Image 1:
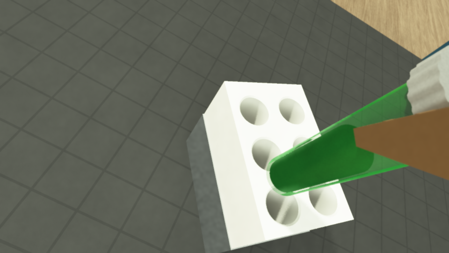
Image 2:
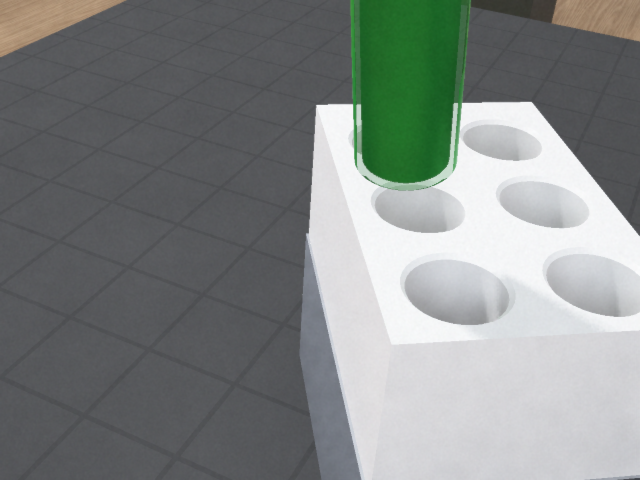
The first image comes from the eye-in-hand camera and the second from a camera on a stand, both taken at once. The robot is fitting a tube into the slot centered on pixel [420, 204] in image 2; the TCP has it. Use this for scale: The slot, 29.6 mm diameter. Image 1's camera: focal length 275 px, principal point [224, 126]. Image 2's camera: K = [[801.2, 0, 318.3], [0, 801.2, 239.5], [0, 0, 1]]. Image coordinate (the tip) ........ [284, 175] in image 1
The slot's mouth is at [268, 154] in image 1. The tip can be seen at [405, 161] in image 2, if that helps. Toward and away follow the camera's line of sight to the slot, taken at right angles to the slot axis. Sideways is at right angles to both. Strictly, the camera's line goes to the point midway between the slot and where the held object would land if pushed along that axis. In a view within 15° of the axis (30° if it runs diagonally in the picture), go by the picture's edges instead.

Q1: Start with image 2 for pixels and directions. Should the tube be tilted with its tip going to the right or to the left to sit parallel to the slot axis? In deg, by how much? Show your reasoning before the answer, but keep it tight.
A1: Tip at [405, 161]
30 mm back along its center line: [408, 63]
If it were straight, that would be at [419, 56]
The difference has a component of 9.9 px to the left
At about 4.07 px/mm, that's 9.9 / 4.07 = 2.4 mm
Its tail end leans asin(2.4 / 30) = 5° that way, so its tip points to the right
Final answer: Left, 5°

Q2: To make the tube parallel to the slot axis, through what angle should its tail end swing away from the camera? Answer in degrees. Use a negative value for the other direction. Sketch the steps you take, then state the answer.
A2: Tip at [405, 161]
30 mm back along its center line: [408, 63]
If it were straight, that would be at [419, 56]
The difference has a component of 6.7 px nearer to the camera
At about 1.57 px/mm, that's 6.7 / 1.57 = 4.3 mm
Its tail end leans asin(4.3 / 30) = 8° that way, so its tip points further from the camera
Final answer: +8

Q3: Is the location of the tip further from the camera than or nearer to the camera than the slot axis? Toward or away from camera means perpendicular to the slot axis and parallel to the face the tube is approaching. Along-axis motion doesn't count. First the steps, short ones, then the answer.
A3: Image 2: tip at [405, 161], slot at [420, 204]
Image 1: tip at [284, 175], slot at [268, 154]
Let g be the gap along the axis, d the offset away from image 2's camera, and s the offset to the right in image 2
s ≈ -6.2 mm
In image 2 it looks 11.0 mm out along the axis: 0.85 g + 0.53 d + 0.01 s = 11.0
In image 1 it looks 18.0 mm across the axis (down is positive): -0.72 d + 0.7 s = 18.0
Solving: g = 32.4 mm, d = -31.0 mm
Final answer: Nearer
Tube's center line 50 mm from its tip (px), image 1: [328, 157]
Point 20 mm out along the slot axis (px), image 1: [280, 144]
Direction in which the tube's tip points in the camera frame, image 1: [-0.27, 0.35, 0.90]
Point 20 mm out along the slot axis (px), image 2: [428, 150]
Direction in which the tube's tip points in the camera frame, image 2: [0.05, 0.73, 0.68]
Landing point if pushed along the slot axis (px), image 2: [392, 257]
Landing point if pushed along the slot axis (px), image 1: [261, 188]
